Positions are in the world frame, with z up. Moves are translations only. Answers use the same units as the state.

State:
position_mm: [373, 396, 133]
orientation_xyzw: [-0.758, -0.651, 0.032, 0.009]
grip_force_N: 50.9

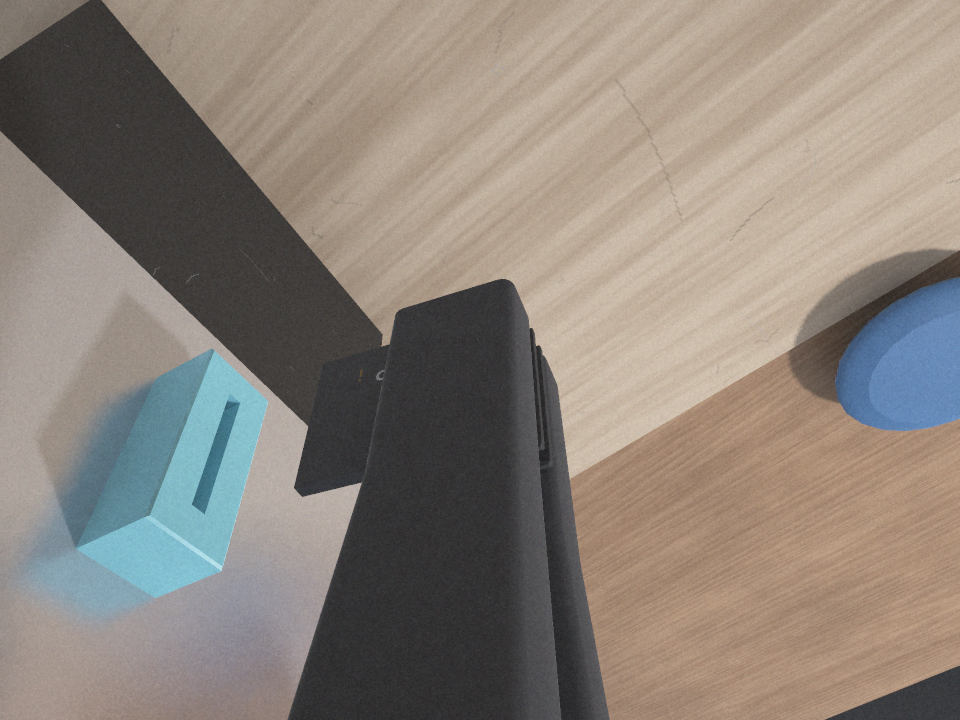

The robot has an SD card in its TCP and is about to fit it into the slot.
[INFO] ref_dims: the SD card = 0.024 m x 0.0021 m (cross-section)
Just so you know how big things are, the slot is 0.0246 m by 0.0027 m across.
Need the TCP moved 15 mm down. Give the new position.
[373, 396, 118]
